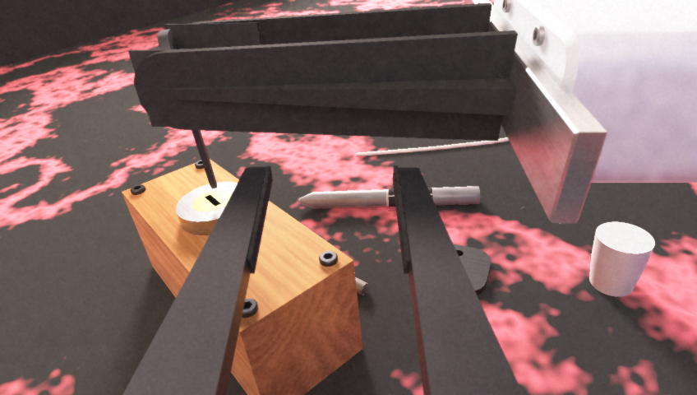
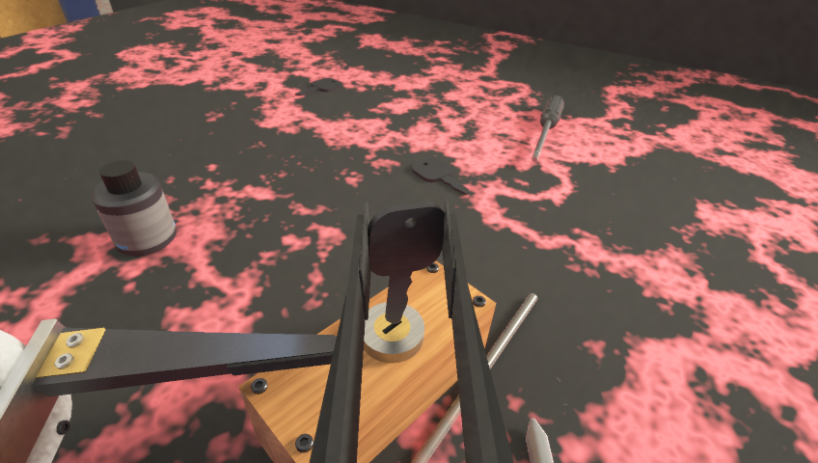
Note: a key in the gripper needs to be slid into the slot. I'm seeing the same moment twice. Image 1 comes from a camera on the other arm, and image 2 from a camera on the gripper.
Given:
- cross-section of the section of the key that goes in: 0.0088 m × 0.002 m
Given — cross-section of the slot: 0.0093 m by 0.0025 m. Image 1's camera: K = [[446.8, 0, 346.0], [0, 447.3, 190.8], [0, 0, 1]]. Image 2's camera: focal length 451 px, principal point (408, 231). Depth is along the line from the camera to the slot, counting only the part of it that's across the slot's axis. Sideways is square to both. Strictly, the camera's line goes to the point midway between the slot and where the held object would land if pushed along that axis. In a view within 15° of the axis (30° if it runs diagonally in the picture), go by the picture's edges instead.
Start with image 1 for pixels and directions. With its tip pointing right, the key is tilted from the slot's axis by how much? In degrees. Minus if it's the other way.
2
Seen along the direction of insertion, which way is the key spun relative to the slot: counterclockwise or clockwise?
It's spun clockwise.
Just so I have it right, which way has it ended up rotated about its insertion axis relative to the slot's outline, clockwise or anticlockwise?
Clockwise
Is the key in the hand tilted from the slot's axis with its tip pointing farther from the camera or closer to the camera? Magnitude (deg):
Closer, 5 degrees
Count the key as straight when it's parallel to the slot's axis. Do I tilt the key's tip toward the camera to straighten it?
No.
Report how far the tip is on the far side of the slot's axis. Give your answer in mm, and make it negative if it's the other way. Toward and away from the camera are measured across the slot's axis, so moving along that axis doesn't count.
0.5
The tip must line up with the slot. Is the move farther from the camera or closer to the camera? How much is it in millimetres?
Closer, 0.5 mm
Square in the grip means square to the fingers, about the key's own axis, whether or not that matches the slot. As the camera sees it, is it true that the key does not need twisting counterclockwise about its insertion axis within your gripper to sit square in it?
Yes
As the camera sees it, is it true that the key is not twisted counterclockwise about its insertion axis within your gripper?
No
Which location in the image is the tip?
(214, 186)
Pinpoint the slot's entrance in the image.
(212, 200)
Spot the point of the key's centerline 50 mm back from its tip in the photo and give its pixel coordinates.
(168, 46)
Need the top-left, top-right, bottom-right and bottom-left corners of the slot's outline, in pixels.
(204, 197), (210, 194), (221, 203), (215, 206)
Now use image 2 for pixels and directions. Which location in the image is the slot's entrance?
(392, 326)
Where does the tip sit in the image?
(395, 321)
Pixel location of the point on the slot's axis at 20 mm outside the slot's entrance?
(393, 292)
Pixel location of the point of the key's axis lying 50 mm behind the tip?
(409, 217)
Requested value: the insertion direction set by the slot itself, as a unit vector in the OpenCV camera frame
[-0.05, 0.77, 0.64]
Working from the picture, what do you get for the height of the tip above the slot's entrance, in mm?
4.9 mm
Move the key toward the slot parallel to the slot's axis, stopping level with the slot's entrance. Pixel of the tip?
(395, 329)
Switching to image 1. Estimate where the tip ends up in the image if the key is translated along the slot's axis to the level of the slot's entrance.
(217, 198)
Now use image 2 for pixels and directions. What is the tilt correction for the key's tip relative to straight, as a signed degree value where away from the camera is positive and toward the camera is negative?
+4°
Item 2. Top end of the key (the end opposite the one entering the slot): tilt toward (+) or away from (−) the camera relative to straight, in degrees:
-4°
